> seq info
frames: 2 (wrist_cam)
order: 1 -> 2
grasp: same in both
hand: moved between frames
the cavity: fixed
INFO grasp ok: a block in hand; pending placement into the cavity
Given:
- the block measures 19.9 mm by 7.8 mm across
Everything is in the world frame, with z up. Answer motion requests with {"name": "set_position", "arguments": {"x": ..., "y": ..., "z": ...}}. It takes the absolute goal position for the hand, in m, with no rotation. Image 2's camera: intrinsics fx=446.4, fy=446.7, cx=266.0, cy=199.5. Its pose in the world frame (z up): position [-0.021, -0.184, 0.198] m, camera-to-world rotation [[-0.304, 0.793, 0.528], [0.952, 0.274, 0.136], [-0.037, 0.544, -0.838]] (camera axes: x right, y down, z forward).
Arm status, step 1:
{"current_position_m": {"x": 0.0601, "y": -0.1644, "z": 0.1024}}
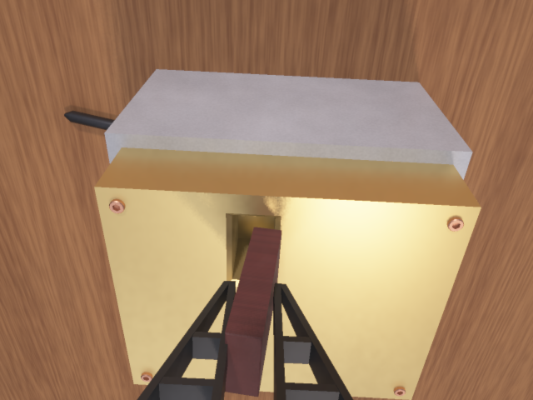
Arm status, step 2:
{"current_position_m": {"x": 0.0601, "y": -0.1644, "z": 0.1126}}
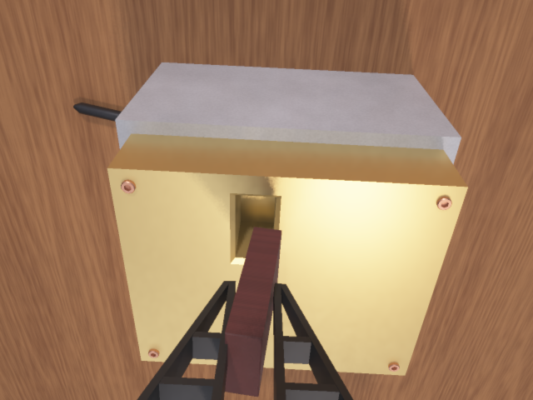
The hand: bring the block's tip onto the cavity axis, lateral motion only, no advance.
{"name": "set_position", "arguments": {"x": 0.0609, "y": -0.1684, "z": 0.1126}}
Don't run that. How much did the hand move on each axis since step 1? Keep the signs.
{"x": 0.0000, "y": 0.0000, "z": 0.0102}
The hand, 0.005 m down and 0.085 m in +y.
{"name": "set_position", "arguments": {"x": 0.0601, "y": -0.0794, "z": 0.1076}}
